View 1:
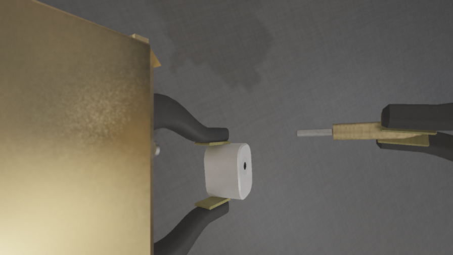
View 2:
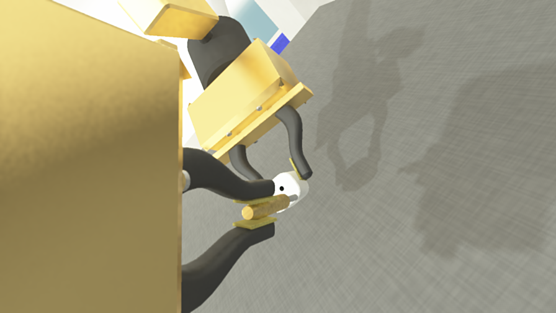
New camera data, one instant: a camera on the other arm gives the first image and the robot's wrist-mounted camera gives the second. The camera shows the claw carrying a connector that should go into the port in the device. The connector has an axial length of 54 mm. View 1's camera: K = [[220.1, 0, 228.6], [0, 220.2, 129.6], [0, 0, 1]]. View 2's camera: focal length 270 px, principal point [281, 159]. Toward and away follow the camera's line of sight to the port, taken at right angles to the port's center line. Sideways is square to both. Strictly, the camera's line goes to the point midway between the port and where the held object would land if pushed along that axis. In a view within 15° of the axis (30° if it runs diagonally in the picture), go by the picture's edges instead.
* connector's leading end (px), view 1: [296, 133]
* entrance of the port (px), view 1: [244, 165]
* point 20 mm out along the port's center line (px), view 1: [282, 167]
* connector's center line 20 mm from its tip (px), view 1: [337, 131]
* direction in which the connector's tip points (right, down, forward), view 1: [-0.91, 0.04, 0.41]
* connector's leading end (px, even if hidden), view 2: [295, 196]
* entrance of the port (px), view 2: [281, 188]
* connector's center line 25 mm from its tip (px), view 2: [277, 203]
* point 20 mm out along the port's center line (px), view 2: [268, 192]
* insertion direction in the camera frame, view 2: [0.42, -0.03, 0.91]
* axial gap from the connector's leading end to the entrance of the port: 25.7 mm
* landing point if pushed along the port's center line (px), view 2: [309, 190]
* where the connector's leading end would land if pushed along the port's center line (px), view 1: [250, 134]
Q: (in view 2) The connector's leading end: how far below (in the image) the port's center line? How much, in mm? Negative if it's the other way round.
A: 8.1
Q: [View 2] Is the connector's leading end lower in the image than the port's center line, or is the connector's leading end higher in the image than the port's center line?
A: lower
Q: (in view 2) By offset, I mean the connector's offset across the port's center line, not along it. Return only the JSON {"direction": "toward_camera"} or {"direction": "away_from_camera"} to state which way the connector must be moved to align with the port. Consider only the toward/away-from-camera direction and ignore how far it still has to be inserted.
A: {"direction": "away_from_camera"}
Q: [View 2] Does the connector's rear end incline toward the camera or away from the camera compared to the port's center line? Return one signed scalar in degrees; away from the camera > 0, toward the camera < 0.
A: -1
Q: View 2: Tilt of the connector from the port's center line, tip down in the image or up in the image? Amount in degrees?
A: down, 2°
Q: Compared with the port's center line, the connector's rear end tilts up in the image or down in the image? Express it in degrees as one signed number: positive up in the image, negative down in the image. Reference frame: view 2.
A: 2
